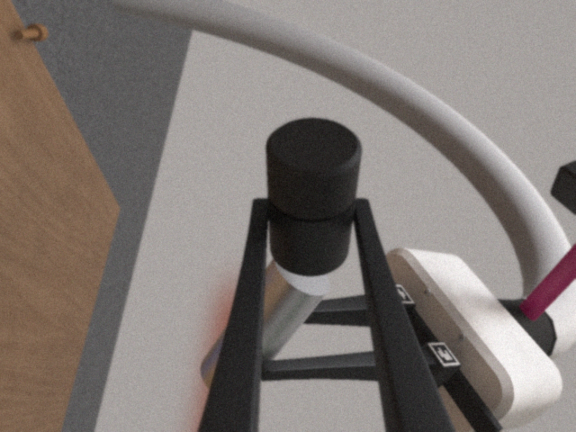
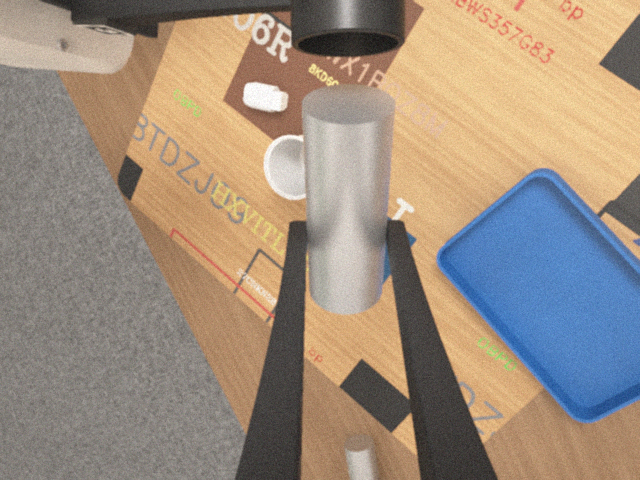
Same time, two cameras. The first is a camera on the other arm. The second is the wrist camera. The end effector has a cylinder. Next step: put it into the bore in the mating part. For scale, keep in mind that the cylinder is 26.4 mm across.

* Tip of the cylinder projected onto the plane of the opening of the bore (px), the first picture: (303, 247)
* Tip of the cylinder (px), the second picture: (348, 102)
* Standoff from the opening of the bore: 15.2 mm
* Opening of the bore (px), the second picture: (347, 45)
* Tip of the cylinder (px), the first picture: (302, 271)
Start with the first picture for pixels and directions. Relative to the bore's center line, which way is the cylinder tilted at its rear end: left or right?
Left
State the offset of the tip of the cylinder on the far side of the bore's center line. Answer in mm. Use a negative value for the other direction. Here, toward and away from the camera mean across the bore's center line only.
-0.9
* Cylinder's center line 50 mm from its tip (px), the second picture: (346, 241)
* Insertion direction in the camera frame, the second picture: [-0.01, -0.99, -0.10]
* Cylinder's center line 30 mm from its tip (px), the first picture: (267, 318)
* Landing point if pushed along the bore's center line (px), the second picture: (348, 47)
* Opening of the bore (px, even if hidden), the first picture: (309, 245)
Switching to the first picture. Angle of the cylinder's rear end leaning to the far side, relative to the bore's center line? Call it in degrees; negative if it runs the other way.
-15.9
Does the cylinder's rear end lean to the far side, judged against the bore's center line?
No
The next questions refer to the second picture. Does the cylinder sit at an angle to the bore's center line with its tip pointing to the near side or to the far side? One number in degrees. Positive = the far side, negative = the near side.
-32.8
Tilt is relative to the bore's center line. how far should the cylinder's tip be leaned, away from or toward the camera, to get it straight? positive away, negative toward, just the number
+32.8°
